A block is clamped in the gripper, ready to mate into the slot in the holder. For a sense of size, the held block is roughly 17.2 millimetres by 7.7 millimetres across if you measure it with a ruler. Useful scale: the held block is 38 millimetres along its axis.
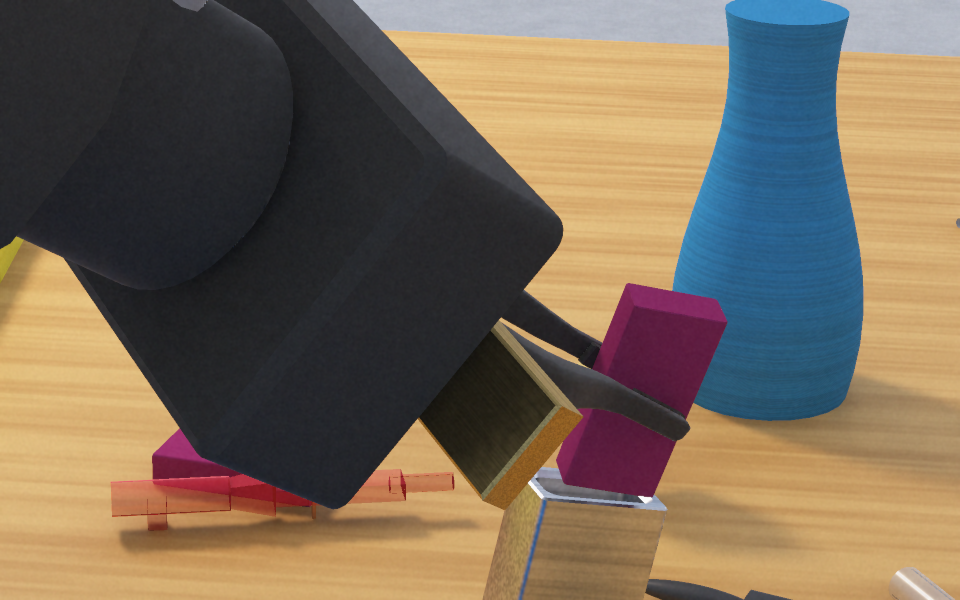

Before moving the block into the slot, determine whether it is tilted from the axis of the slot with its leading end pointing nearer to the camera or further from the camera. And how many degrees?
further, 12°
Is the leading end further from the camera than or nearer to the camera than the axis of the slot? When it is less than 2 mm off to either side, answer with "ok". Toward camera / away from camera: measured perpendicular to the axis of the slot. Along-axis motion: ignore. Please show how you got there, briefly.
Leading end at (604,478), slot at (591,486)
Gap along the axis ≈ 3.7 mm
Pushed straight in, it lands at (599,497)
Its miss has a component of 9.1 px nearer to the camera
Scale that way ≈ 1.91 px/mm
Offset = 9.1 / 1.91 = 4.8 mm
=> nearer
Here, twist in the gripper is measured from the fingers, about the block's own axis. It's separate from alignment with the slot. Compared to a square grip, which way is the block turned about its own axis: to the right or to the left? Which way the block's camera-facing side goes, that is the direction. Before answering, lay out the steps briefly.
Across its leading end, its midline runs from (559,471) to (648,485)
Square in the fingers, that would run from (565,482) to (642,475)
So it's rolled about 21° to the left
=> left
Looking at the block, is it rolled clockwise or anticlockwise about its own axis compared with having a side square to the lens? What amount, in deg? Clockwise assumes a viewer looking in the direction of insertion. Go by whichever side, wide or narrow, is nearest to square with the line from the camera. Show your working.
Across its leading end, its midline runs from (559,471) to (648,485)
Square to the camera, that would run from (559,459) to (649,497)
So it's rolled about 25° anticlockwise
=> anticlockwise, 25°
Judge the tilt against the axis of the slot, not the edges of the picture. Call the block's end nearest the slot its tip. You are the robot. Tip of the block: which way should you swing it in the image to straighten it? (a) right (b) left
a
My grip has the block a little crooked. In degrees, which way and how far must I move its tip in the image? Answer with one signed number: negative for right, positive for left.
-7°
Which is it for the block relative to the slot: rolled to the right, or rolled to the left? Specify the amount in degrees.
left, 5°
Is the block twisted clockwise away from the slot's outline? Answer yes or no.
Yes
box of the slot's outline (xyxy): [533, 471, 649, 501]
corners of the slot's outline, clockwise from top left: (533,471), (629,479), (649,501), (552,493)
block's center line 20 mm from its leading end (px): (642,386)
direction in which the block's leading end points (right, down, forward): [-0.30, 0.83, 0.48]
